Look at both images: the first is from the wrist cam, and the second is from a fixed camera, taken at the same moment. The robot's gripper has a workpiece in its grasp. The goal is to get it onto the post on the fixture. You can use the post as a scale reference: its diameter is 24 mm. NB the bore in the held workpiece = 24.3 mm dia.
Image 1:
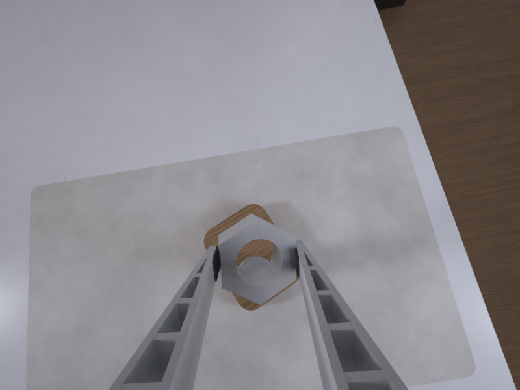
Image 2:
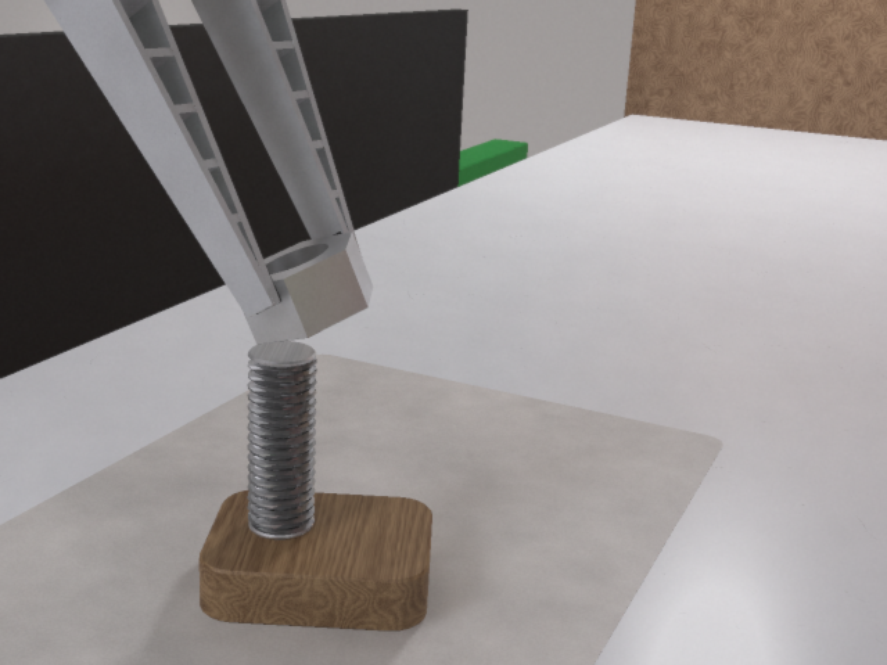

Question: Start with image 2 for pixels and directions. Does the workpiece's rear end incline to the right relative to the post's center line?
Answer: no
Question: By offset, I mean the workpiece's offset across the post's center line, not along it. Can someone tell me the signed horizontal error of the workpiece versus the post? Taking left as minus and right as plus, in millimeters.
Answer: +11.2 mm
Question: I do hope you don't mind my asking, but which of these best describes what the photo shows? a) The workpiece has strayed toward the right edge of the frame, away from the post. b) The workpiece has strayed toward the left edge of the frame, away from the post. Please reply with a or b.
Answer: a
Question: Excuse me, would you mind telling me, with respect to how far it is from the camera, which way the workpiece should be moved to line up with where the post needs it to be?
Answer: Farther from the camera
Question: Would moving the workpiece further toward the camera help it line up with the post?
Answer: No
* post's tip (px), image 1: [255, 275]
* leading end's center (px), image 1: [252, 251]
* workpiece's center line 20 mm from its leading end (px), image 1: [259, 262]
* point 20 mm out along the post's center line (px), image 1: [253, 277]
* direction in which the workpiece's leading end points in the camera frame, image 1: [-0.20, -0.08, 0.98]
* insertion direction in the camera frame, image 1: [0.03, 0.23, 0.97]
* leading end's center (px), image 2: [316, 315]
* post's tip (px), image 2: [282, 351]
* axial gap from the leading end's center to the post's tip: 15.7 mm
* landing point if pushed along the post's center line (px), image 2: [315, 360]
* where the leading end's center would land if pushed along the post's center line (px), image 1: [254, 252]
